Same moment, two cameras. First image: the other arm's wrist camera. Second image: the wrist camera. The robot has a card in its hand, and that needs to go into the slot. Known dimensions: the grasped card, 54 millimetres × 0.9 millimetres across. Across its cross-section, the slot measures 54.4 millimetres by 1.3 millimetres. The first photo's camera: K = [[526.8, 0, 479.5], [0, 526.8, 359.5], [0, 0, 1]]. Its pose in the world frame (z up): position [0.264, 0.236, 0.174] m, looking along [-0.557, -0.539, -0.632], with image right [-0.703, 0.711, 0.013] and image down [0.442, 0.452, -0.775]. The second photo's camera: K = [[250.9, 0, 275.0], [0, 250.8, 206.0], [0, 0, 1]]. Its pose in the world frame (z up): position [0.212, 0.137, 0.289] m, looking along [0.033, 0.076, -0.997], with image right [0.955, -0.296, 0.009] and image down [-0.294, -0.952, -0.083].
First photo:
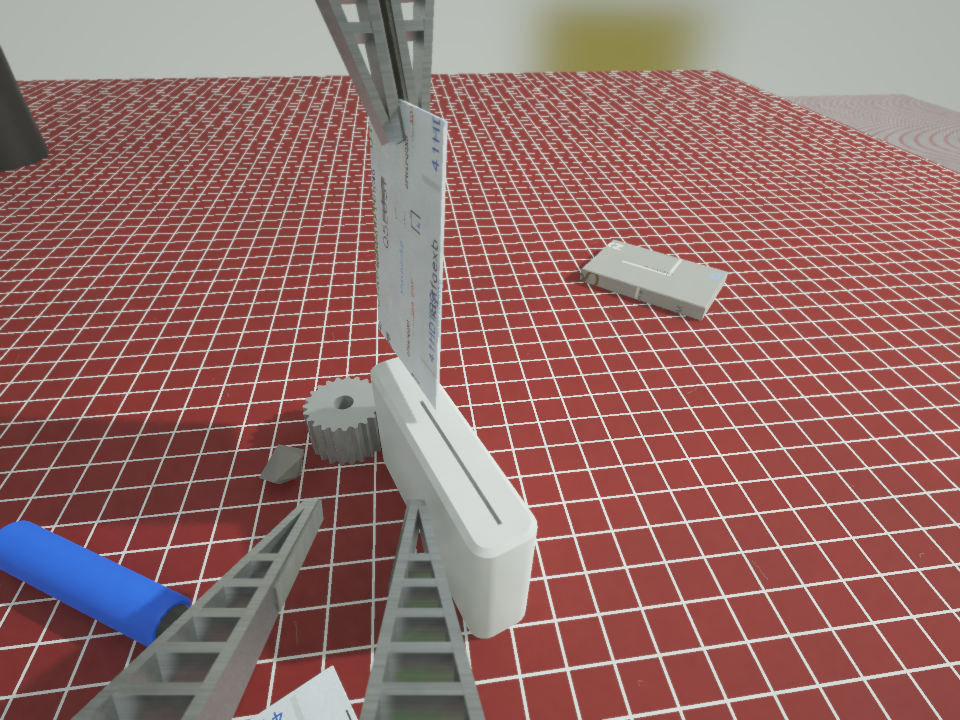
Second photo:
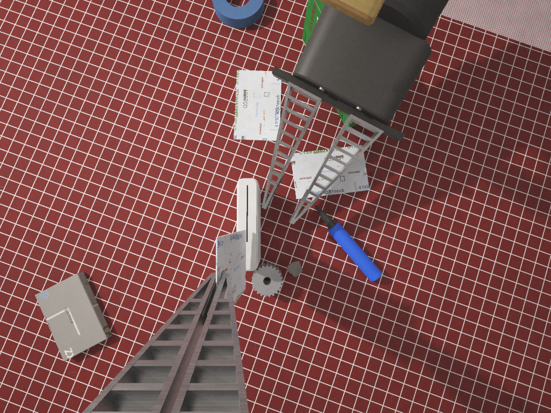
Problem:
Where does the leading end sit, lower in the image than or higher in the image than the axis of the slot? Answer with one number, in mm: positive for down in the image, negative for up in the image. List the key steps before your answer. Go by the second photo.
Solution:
Leading end at (245, 258), slot at (247, 213)
Gap along the axis ≈ 3.9 mm
Pushed straight in, it lands at (245, 258)
Its miss has a component of 45.0 px down in the image
Scale that way ≈ 1.06 px/mm
Offset = 45.0 / 1.06 = 42.5 mm
=> 42.5
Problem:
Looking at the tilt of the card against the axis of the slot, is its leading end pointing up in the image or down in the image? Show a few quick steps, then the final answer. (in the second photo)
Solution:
Leading end at (245, 258)
50 mm back along its center line: (231, 270)
If it were straight, that would be at (237, 267)
The difference has a component of 3.2 px down in the image
At about 1.4 px/mm, that's 3.2 / 1.4 = 2.3 mm
Its back end leans asin(2.3 / 50) = 3° that way, so its leading end points up in the image
=> Up
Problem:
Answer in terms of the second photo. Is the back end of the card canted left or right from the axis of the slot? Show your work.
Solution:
Leading end at (245, 258)
50 mm back along its center line: (231, 270)
If it were straight, that would be at (237, 267)
The difference has a component of 6.0 px left
At about 1.38 px/mm, that's 6.0 / 1.38 = 4.3 mm
Its back end leans asin(4.3 / 50) = 5° that way, so its leading end points right
=> Left
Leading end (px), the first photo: (405, 365)
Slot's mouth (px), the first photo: (455, 455)
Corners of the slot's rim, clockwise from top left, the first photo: (420, 403), (423, 402), (500, 520), (496, 522)
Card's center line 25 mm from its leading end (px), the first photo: (404, 303)
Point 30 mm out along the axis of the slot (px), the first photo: (454, 382)
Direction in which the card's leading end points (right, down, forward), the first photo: [-0.07, 0.82, 0.57]
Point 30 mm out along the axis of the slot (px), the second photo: (243, 211)
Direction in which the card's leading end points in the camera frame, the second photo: [0.08, 0.04, 1.00]
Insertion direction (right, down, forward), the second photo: [-0.01, 0.08, 1.00]
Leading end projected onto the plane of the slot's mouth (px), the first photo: (406, 374)
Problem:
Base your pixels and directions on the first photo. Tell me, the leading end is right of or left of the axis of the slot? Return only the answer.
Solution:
Left
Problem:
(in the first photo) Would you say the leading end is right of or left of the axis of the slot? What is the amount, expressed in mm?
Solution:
14.5 mm left
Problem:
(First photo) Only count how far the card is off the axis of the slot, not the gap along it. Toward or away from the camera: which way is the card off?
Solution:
Away from the camera
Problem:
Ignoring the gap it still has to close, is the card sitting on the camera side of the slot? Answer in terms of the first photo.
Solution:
No
